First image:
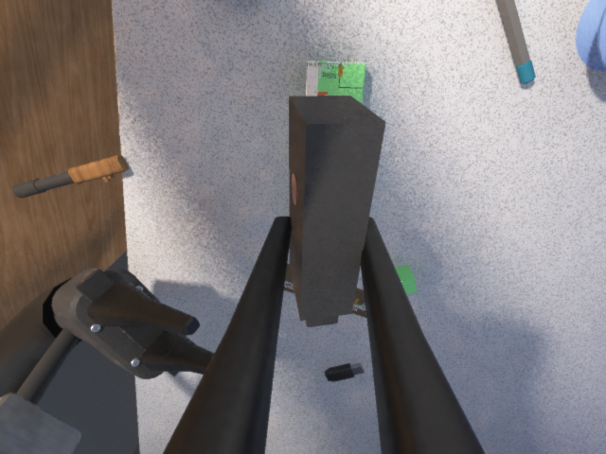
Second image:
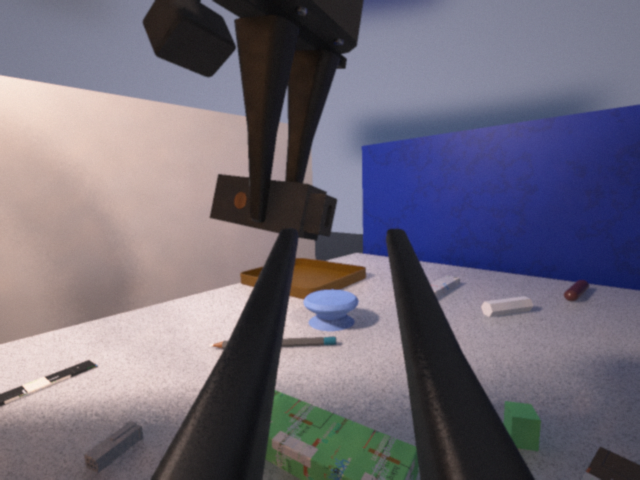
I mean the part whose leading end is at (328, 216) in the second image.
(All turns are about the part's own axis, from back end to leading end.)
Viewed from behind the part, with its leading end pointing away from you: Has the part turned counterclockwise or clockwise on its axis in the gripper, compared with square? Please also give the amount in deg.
counterclockwise, 13°
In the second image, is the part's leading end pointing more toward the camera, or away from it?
toward
